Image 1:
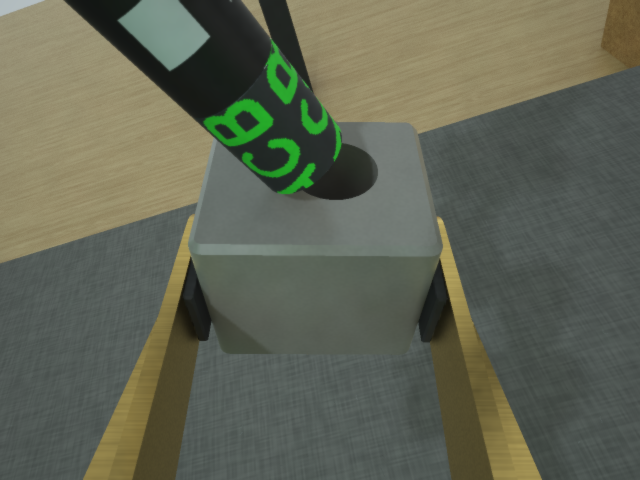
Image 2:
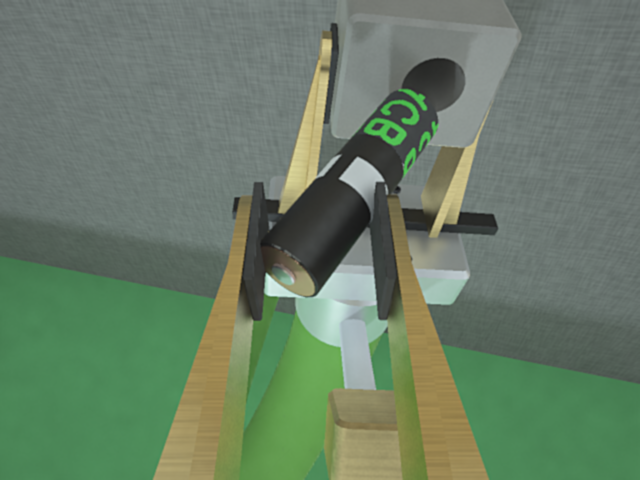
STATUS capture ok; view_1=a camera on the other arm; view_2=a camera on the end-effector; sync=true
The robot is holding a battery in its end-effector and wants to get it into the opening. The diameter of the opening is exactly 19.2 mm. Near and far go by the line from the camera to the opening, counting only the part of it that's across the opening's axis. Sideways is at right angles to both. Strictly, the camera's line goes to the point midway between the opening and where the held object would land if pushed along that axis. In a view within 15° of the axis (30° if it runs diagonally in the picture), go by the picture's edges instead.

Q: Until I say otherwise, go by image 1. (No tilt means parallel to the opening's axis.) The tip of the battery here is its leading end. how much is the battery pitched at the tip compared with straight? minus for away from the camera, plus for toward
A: -7°
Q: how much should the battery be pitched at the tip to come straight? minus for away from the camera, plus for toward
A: +7°
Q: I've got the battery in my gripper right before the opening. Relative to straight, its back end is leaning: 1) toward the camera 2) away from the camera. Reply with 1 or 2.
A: 1
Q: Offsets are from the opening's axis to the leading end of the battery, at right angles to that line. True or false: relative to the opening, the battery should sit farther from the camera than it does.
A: True
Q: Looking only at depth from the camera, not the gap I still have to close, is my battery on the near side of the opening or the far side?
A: It's on the near side.
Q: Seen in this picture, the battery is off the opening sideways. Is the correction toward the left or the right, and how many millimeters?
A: Toward the right, 6.6 mm
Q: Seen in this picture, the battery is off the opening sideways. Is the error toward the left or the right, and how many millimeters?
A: Toward the left, 6.6 mm
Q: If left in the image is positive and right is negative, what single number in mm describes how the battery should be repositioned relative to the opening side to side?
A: -6.6 mm
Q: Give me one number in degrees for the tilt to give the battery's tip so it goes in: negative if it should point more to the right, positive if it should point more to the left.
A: +32°
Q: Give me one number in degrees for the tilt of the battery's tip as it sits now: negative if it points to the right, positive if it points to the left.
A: -32°
